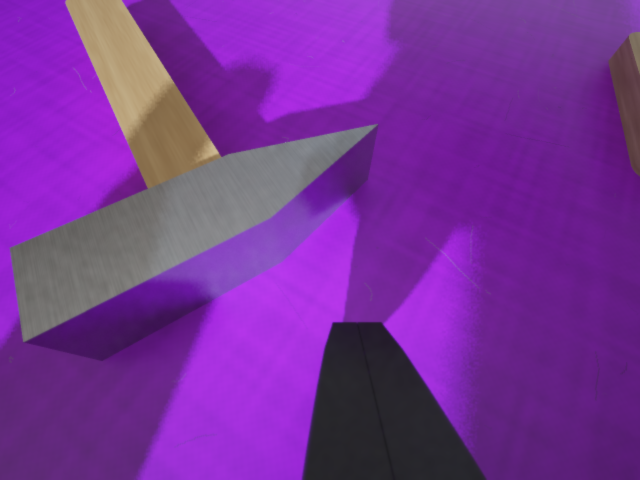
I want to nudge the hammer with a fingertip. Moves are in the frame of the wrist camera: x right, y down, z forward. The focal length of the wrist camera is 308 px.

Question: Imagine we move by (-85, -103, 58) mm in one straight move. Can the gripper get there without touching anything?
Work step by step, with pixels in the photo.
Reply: Path of the gripper's tip: (355, 343) to (168, 92)
Height above the table: 13 mm to 13 mm
After 34 mm, a finger hits the hammer at (271, 238).
Answer: No.

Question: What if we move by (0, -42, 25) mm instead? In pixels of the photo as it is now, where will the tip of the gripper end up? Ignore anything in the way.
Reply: (348, 210)

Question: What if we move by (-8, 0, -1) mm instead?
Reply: (328, 344)

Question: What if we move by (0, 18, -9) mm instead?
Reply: (359, 423)
